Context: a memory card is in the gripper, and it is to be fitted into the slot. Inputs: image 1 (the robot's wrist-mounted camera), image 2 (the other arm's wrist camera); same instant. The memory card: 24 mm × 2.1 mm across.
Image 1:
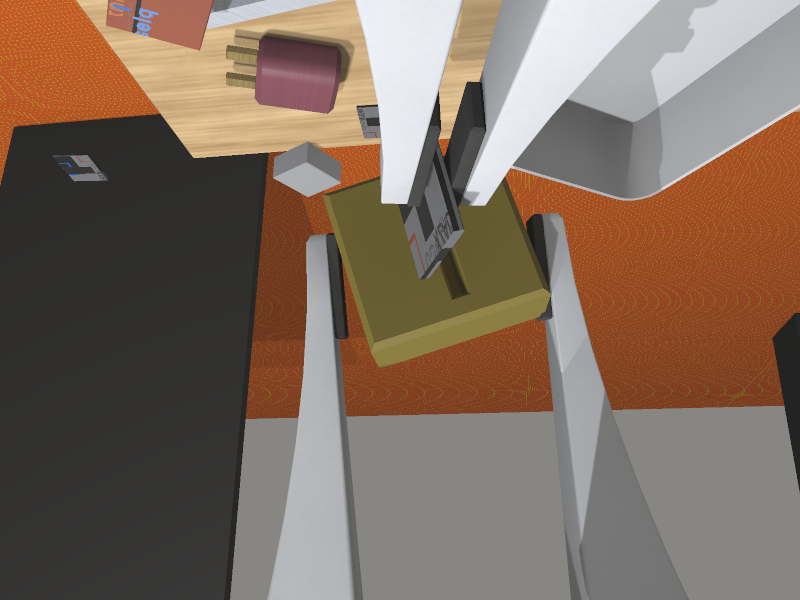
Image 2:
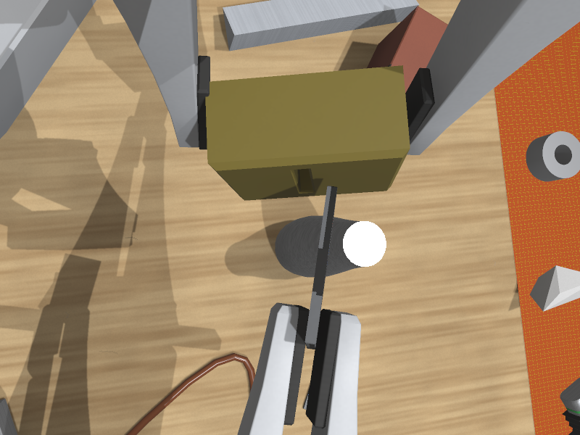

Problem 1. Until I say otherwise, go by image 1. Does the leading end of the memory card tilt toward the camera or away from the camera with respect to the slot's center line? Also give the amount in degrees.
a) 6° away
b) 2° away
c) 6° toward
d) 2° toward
a

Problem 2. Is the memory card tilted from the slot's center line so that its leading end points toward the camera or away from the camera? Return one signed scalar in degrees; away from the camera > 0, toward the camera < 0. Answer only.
6

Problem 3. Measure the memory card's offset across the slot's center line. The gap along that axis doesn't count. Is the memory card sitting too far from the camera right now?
Yes

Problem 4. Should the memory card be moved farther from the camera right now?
No

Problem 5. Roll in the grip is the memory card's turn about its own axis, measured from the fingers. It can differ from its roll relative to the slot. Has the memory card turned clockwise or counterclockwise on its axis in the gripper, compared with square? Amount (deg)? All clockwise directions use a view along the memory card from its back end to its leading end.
counterclockwise, 14°

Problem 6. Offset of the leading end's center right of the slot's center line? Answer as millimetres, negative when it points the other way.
-6.2

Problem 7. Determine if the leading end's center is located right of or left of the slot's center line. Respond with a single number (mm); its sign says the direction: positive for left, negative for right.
6.2

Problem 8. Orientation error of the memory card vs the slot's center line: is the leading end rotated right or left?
left
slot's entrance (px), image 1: (441, 240)
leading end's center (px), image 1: (408, 223)
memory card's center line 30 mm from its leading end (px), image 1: (436, 167)
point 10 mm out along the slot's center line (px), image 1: (439, 221)
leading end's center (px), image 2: (330, 203)
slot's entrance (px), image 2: (304, 182)
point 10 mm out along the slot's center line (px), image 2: (306, 227)
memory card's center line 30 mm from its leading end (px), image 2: (312, 337)
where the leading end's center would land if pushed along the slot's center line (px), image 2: (329, 184)
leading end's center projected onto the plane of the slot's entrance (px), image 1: (410, 231)
